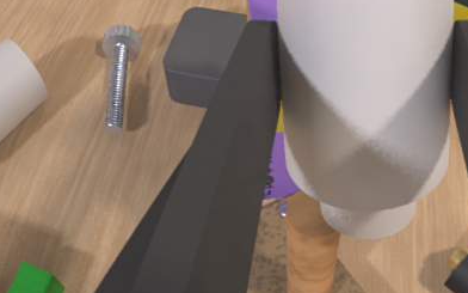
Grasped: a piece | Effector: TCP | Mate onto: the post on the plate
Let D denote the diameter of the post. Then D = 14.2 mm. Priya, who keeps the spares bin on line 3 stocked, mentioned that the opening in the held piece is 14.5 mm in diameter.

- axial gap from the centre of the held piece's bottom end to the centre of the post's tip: 4.5 mm
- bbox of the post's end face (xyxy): [286, 187, 344, 236]
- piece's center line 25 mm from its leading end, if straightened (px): x=382, y=148
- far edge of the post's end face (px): x=320, y=187
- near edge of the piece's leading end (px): x=362, y=239
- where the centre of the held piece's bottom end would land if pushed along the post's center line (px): x=366, y=213
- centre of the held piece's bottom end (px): x=368, y=205
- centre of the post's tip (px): x=315, y=211
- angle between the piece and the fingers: 90°
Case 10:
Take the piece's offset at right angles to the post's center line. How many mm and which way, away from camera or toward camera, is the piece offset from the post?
1.9 mm away from the camera.
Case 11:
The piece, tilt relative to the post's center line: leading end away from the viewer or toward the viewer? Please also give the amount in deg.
toward, 15°
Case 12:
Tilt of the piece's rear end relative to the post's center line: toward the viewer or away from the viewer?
away
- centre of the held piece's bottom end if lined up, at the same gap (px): x=315, y=203
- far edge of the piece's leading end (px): x=373, y=174
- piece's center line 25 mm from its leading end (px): x=366, y=124
